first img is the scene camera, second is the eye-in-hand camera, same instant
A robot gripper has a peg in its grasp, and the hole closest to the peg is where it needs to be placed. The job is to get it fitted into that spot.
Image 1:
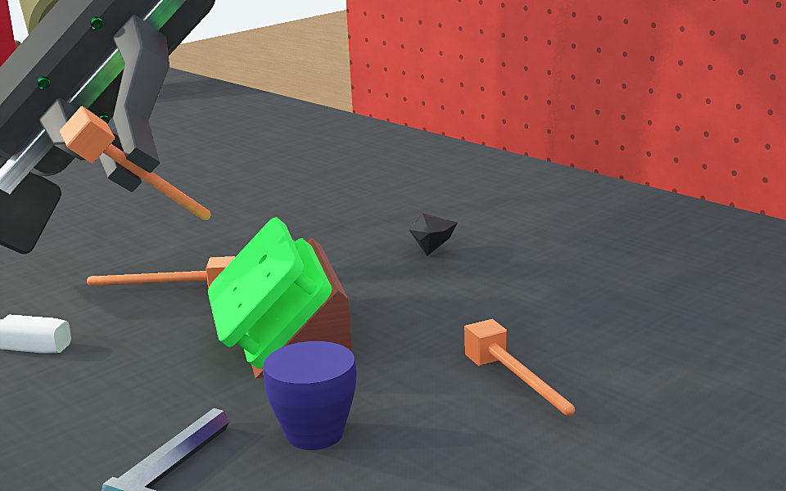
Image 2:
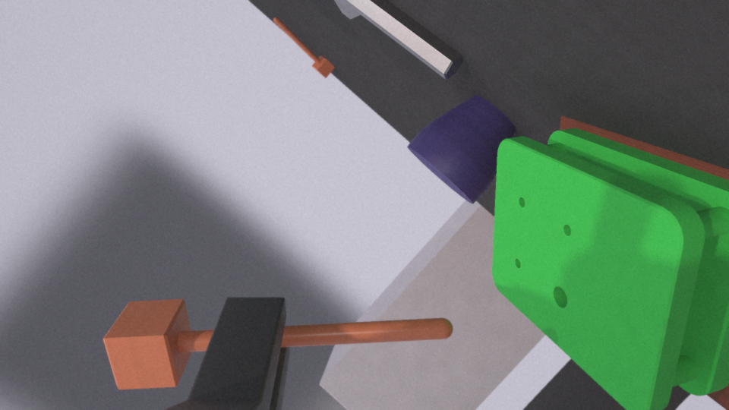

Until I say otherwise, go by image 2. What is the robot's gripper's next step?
Tilt the peg's rear end 11° down in the image and 13° closer to the camera, pivoting on its tip. Move the peg 0.7 mm up in the image and 2.0 mm farther from the camera. Then push it straight in.
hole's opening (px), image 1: (262, 259)
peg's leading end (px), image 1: (208, 217)
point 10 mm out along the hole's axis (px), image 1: (244, 244)
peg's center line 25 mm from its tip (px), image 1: (163, 186)
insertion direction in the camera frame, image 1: [0.69, 0.59, 0.41]
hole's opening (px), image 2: (560, 297)
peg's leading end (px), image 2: (452, 328)
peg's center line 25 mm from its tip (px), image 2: (332, 333)
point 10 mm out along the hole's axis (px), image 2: (521, 307)
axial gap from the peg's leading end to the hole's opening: 27.9 mm
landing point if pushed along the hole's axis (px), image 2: (566, 298)
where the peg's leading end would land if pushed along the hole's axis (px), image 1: (260, 258)
